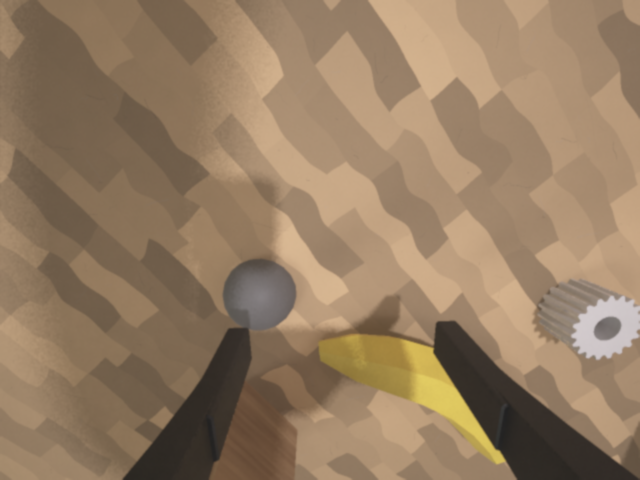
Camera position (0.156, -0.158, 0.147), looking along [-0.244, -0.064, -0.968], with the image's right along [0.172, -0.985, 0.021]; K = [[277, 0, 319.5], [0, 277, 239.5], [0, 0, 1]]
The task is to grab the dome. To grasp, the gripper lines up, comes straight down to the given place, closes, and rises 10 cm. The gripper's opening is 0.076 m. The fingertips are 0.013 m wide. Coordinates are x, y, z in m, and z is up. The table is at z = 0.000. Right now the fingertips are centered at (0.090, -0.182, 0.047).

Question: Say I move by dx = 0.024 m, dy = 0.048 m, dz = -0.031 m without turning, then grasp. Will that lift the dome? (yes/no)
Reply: no

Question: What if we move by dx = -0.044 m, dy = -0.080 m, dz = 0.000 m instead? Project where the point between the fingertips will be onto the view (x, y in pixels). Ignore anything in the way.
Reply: (490, 444)

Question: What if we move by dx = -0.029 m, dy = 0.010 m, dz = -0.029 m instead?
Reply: (309, 352)
